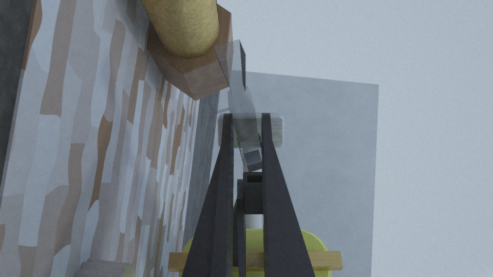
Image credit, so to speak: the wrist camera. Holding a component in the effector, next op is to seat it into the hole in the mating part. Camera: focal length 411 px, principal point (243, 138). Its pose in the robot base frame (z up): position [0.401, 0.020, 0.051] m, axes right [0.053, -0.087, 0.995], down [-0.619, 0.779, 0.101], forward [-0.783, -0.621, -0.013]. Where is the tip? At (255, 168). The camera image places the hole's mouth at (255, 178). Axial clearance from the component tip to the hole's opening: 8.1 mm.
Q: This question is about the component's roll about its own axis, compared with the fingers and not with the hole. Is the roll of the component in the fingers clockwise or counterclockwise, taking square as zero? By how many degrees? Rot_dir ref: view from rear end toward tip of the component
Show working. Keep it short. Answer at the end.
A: Across its tip, its midline runs from (248, 170) to (262, 166)
Square in the fingers, that would run from (247, 168) to (262, 167)
So it's rolled about 14° counterclockwise
Answer: counterclockwise, 14°

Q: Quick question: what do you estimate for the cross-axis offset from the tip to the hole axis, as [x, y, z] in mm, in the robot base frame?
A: [0.0, -0.3, 0.0]

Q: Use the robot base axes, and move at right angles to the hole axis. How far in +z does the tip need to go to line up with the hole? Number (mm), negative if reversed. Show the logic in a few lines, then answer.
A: Move right ≈ 0.0 mm, along [0.07, -0.07, 1.00]
Move away from the camera ≈ 0.3 mm, along [0.00, -1.00, -0.07]
z: 0.0 × 1.0 + 0.3 × -0.07 = 0.0 mm
Answer: 0.0

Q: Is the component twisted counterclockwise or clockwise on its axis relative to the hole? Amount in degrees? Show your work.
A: Across its tip, its midline runs from (248, 170) to (262, 166)
Matched to the hole, that would run from (247, 168) to (262, 167)
So it's rolled about 14° counterclockwise
Answer: counterclockwise, 14°

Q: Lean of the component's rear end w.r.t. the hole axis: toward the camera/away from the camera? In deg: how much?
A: away, 3°

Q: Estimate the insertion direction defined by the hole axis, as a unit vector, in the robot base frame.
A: [-1.00, 0.00, 0.07]

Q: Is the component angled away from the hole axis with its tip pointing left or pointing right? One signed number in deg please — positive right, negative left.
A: 8

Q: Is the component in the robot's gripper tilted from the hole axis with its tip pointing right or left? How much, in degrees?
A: right, 8°

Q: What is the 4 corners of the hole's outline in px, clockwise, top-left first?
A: (247, 175), (262, 175), (263, 182), (247, 182)

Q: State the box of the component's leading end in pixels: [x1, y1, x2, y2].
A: [247, 163, 262, 172]

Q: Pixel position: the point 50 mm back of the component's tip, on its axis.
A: (233, 68)

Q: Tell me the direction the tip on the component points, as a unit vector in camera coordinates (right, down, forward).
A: [0.15, 0.65, 0.74]

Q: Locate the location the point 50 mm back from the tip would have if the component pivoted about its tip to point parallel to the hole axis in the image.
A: (255, 72)

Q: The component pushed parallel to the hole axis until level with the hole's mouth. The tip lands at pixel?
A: (255, 179)
